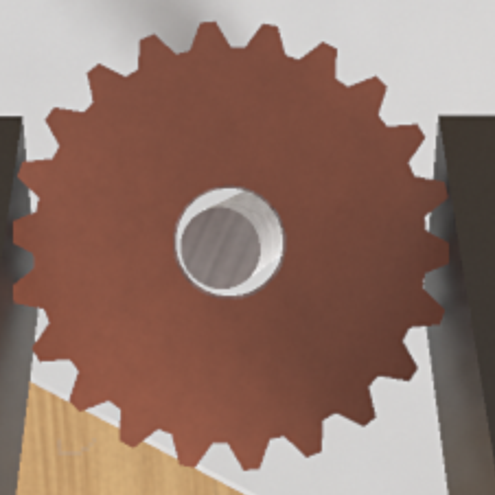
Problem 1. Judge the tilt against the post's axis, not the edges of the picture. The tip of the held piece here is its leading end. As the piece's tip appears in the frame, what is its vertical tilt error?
Tip tilted down
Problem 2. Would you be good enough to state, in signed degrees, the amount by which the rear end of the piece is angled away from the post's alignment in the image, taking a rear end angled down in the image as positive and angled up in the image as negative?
-7°
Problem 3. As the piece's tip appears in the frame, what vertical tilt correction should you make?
Tip tilted up
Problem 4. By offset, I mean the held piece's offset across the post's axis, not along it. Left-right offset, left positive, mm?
-2.9 mm
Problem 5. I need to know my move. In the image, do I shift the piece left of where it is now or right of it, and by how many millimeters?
Left of it, 2.9 mm
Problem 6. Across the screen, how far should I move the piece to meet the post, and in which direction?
2.9 mm to the left
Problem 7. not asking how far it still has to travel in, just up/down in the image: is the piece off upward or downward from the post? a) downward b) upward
b
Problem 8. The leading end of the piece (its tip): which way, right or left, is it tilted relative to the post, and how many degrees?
Left, 11°
